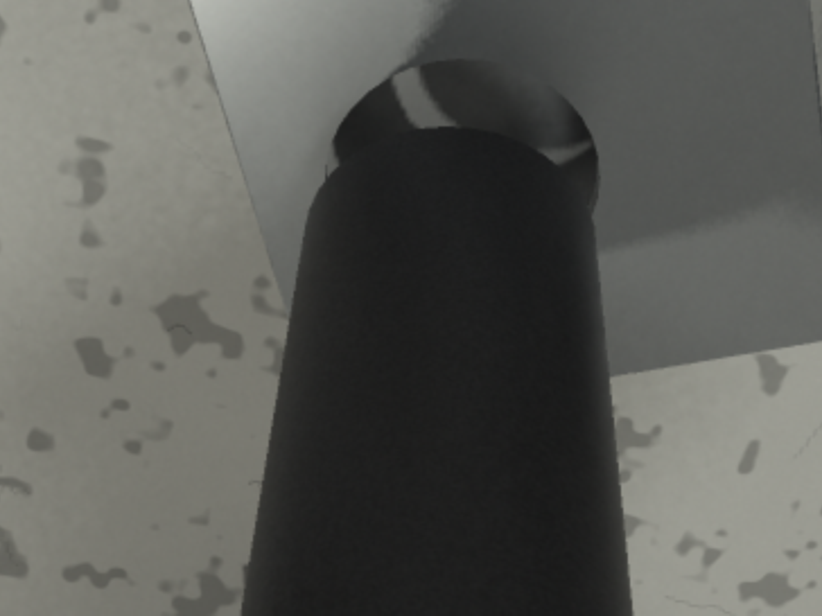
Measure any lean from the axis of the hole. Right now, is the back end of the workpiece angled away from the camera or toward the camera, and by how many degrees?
Away from the camera, 5 degrees

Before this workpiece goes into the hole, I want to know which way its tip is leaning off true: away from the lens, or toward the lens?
Toward the lens

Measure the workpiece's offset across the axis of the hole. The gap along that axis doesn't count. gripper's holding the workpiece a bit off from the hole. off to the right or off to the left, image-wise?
to the left

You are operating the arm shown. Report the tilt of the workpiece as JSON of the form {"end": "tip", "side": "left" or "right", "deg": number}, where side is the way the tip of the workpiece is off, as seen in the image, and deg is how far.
{"end": "tip", "side": "right", "deg": 2}
